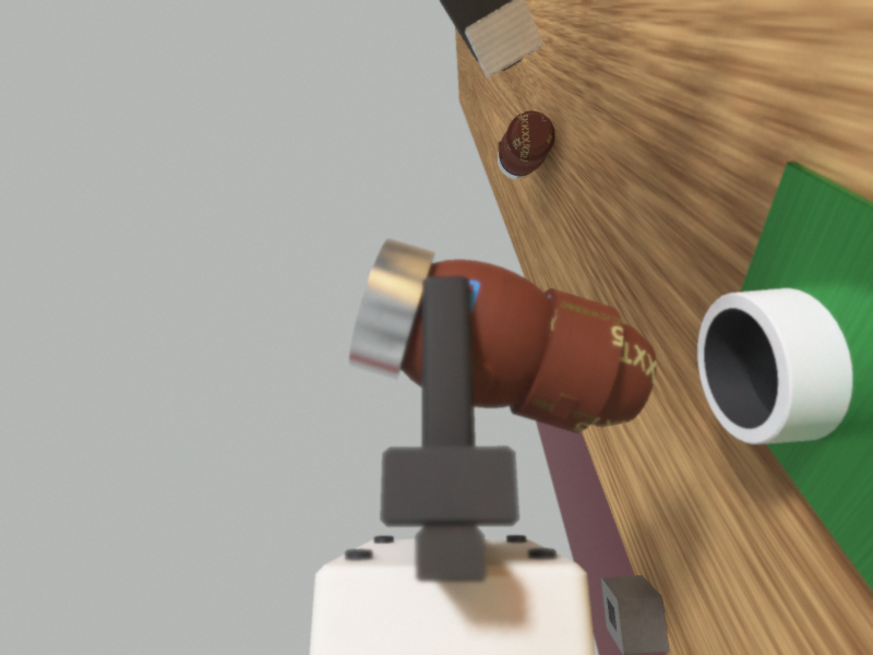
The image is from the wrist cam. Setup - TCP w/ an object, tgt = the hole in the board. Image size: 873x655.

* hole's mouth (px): (736, 367)
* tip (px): (632, 381)
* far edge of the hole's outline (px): (705, 370)
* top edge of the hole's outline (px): (726, 308)
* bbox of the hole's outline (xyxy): [703, 307, 778, 429]
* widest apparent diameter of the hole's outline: 123 px
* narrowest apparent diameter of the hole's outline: 71 px
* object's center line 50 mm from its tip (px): (439, 323)
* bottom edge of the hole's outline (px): (746, 429)
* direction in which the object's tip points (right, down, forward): [0.96, 0.29, 0.02]
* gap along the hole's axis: 23.2 mm
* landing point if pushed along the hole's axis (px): (727, 374)
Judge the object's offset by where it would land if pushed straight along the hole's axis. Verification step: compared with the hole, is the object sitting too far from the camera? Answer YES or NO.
YES
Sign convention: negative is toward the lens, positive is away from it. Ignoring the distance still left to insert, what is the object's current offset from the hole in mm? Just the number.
4.1
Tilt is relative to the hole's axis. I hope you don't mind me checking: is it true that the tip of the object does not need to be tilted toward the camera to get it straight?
No
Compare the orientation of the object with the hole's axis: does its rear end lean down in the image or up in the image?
up
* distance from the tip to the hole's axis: 4.3 mm
